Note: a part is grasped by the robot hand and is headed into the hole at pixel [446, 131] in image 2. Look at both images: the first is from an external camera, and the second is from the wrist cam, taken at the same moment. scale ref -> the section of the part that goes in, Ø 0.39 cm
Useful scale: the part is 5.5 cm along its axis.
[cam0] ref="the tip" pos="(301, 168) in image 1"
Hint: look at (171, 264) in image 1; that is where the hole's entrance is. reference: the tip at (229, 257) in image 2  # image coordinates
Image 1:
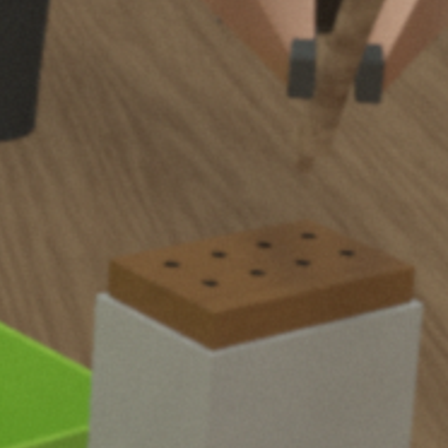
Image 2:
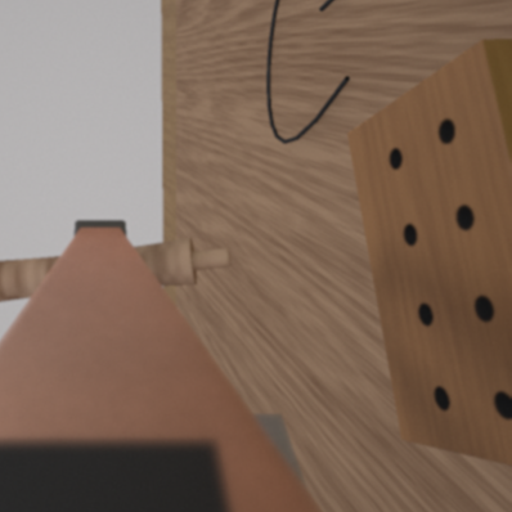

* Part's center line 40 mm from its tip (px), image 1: (352, 30)
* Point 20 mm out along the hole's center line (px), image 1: (176, 187)
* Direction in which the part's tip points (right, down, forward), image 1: [-0.28, 0.80, 0.53]
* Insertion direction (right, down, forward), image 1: [-0.07, 0.96, 0.27]
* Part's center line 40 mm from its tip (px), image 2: (42, 276)
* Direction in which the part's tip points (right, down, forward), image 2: [0.96, -0.12, -0.24]
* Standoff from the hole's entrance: 30.6 mm
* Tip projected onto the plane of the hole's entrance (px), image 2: (371, 246)
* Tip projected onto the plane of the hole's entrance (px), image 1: (292, 290)
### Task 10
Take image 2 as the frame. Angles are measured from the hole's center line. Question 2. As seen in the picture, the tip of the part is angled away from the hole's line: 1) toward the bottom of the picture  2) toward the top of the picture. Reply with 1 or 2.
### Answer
2
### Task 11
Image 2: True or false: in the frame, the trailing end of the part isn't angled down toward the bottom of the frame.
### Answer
False
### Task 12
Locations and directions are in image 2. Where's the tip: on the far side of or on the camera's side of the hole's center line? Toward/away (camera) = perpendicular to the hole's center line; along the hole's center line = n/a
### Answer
Far side
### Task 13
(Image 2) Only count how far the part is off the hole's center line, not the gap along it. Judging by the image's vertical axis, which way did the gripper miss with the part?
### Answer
Down
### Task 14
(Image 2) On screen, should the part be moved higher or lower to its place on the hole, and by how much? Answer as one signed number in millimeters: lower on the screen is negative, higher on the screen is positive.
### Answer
+20.3 mm
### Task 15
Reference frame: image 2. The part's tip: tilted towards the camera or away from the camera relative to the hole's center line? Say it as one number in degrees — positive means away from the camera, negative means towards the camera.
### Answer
-21
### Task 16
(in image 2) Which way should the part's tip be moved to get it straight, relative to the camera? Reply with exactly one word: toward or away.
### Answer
away
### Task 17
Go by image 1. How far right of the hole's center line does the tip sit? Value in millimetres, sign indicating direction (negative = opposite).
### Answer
29.7
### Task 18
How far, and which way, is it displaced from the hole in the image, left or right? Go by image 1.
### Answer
29.7 mm right
